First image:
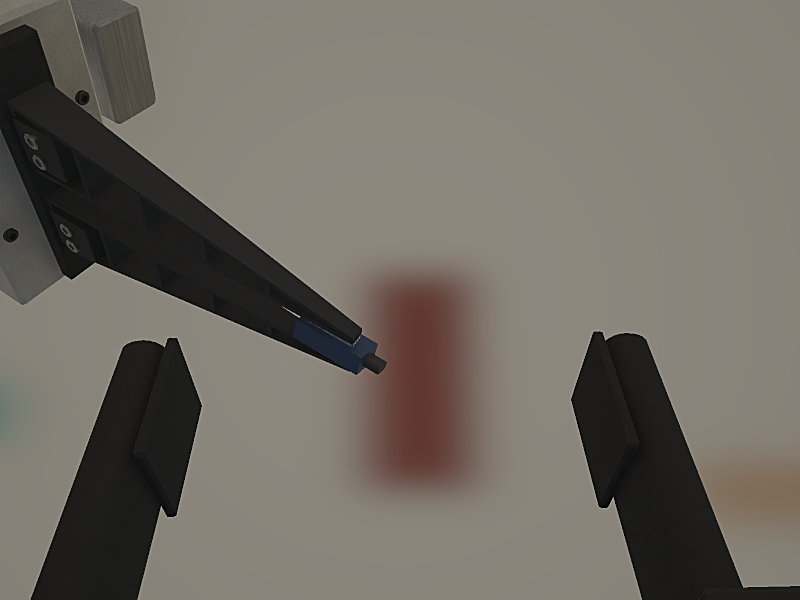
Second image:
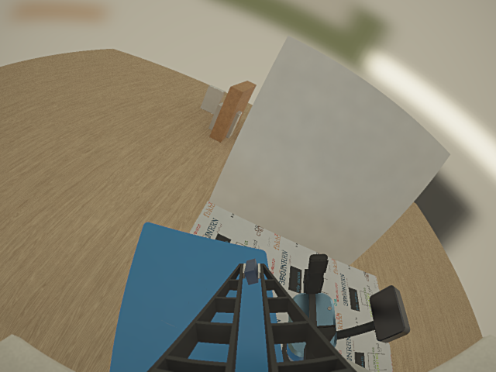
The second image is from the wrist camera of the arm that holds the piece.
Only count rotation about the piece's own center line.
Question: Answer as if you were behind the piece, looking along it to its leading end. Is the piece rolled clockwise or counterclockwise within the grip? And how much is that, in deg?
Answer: Counterclockwise, 17.4°
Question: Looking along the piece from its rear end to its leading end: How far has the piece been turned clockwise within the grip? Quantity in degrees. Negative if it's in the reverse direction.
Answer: -17.4
